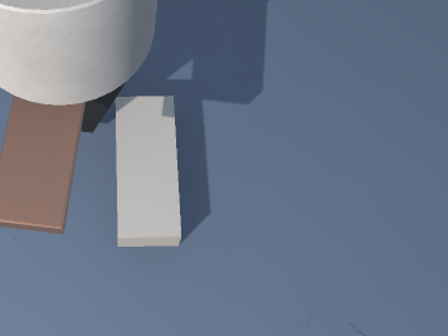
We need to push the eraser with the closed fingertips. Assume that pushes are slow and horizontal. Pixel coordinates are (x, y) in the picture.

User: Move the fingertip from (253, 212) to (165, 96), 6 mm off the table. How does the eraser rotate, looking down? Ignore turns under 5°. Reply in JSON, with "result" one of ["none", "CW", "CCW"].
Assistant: {"result": "CCW"}
